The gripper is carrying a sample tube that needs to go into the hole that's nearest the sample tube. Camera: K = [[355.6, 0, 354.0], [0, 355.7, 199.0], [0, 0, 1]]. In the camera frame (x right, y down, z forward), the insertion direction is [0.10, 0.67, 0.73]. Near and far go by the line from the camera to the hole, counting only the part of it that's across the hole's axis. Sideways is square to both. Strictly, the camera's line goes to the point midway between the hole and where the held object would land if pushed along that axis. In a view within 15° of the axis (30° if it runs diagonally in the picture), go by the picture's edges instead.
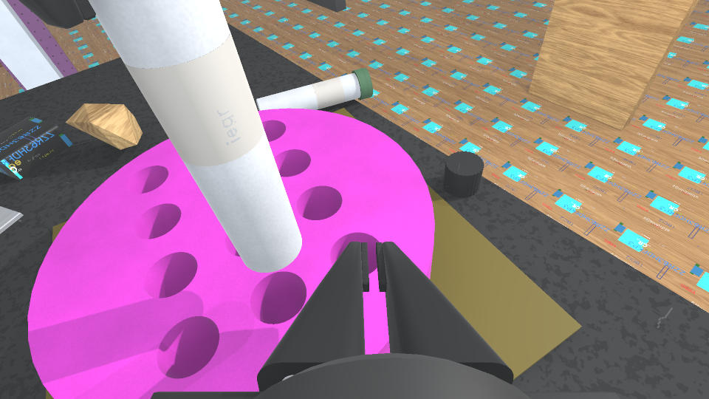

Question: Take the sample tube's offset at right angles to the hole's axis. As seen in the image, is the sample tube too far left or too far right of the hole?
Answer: Too far right
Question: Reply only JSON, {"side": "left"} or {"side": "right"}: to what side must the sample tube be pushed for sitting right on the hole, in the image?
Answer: {"side": "left"}
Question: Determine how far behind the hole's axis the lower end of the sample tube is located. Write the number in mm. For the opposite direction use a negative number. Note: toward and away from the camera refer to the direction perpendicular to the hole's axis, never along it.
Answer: 3.3
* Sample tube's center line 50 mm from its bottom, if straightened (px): [226, 147]
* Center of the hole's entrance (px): [278, 296]
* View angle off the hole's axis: 32°
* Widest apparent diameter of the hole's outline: 60 px
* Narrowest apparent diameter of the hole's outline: 49 px
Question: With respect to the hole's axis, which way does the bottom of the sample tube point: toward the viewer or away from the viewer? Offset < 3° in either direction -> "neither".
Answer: neither
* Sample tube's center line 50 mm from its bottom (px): [226, 147]
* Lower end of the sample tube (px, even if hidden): [272, 247]
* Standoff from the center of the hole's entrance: 28.1 mm
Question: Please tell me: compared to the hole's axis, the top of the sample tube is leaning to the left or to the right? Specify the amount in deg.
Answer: 0°
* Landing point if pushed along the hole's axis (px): [289, 283]
